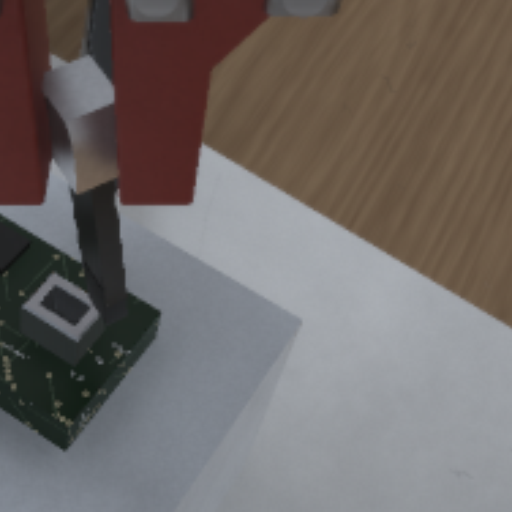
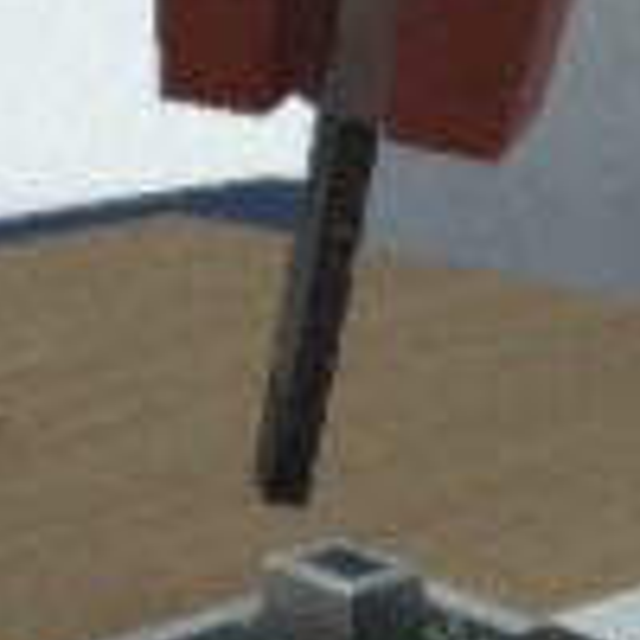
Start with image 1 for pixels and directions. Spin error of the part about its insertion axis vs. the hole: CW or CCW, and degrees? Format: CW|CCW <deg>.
CW 29
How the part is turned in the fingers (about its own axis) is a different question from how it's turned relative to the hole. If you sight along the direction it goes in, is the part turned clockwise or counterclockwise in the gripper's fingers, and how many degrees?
Counterclockwise, 30 degrees
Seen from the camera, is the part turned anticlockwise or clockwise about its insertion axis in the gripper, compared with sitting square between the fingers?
Anticlockwise
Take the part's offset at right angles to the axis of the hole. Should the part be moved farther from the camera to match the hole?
Yes
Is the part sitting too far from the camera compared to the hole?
No
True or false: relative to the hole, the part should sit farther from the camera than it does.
True
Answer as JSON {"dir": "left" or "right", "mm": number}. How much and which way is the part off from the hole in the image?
{"dir": "right", "mm": 7}
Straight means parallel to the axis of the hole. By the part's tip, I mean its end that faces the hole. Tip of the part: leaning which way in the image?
Right
